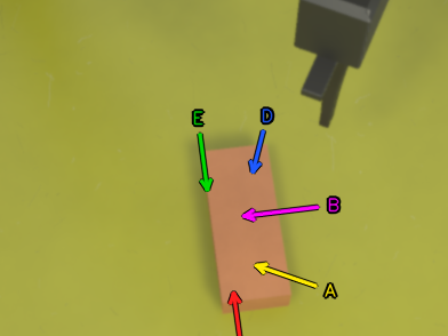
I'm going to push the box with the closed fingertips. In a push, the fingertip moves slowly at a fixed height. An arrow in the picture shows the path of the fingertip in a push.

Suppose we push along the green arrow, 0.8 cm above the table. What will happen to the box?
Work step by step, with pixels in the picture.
The push goes from (199, 134) to (207, 189).
In the picture, it goes mostly down.
The center of mass is at (245, 227).
The push's line passes left of the center of mass.
Pushing down, left of the center of mass, turns it counterclockwise.
Answer: It slides, and turns counterclockwise by about 10° (seen from above).
